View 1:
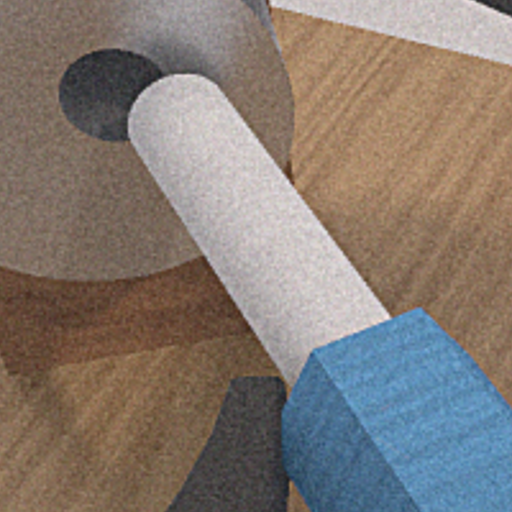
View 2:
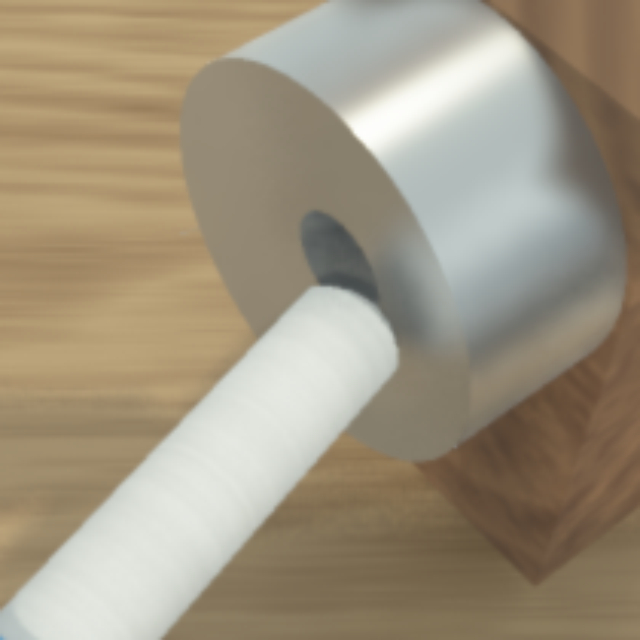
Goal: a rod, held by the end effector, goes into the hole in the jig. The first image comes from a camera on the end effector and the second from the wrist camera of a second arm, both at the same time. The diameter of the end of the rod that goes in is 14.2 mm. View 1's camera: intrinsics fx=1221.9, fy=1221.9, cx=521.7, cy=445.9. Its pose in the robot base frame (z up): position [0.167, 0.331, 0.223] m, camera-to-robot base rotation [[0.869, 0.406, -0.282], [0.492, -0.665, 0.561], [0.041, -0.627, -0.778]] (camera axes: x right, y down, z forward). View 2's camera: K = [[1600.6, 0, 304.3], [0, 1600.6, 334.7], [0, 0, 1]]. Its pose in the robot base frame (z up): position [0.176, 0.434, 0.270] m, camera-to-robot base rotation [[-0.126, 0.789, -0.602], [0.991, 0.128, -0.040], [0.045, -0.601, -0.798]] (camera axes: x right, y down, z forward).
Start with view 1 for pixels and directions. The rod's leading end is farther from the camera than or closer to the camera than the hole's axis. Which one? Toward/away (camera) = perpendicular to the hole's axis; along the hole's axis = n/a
Farther

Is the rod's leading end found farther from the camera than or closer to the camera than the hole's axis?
Farther

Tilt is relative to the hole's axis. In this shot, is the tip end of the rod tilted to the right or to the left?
It's tilted to the left.

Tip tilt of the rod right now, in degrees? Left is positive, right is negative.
+14.6°
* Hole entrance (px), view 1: (115, 96)
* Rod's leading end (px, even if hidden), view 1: (173, 112)
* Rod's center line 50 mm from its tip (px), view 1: (333, 342)
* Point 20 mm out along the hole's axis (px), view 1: (131, 188)
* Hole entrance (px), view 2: (338, 265)
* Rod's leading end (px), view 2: (358, 322)
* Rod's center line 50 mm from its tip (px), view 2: (82, 623)
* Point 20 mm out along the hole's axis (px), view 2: (207, 345)
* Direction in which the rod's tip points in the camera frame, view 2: [0.59, -0.63, 0.51]
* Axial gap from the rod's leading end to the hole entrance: 3 mm
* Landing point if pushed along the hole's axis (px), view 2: (375, 311)
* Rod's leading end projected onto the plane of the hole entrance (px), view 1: (170, 101)

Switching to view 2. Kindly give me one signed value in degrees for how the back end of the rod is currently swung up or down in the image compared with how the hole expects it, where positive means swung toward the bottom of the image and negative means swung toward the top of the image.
+12.7°

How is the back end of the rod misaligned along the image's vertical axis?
Tilted down
